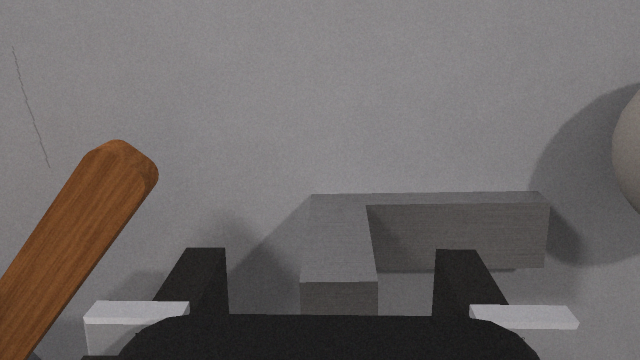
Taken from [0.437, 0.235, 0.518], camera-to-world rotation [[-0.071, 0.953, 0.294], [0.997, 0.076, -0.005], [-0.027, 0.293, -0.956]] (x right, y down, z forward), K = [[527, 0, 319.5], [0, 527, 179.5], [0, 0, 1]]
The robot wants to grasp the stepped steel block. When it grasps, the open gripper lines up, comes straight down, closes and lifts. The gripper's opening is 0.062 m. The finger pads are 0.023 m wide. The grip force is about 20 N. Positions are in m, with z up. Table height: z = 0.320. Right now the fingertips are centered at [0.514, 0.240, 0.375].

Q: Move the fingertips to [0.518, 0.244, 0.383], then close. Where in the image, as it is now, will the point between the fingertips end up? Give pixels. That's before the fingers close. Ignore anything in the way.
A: [342, 312]

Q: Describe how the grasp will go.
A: It's held firmly, and lifts cleanly.

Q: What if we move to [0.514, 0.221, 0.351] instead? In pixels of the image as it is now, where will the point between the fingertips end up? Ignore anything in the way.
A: [277, 245]

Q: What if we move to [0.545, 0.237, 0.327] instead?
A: [317, 294]
